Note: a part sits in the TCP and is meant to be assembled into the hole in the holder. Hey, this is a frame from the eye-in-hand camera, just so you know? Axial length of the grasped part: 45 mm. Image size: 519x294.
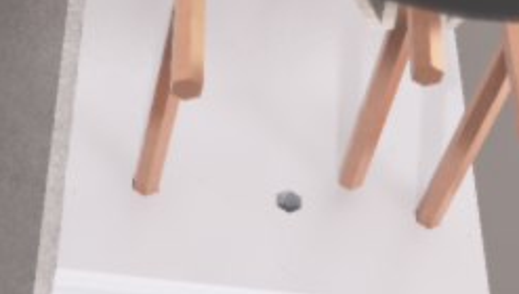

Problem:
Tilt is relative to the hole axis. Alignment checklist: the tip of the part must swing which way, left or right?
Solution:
left
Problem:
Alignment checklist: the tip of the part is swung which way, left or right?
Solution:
right
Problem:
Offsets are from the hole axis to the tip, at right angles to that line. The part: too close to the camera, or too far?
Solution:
Too far
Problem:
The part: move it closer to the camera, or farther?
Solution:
Closer
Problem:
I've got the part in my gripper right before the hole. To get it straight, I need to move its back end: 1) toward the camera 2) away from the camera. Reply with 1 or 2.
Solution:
2
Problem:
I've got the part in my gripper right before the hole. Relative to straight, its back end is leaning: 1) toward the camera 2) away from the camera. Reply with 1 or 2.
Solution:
1
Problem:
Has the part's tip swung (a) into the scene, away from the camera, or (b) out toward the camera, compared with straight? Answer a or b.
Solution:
a
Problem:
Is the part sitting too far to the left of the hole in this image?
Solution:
No
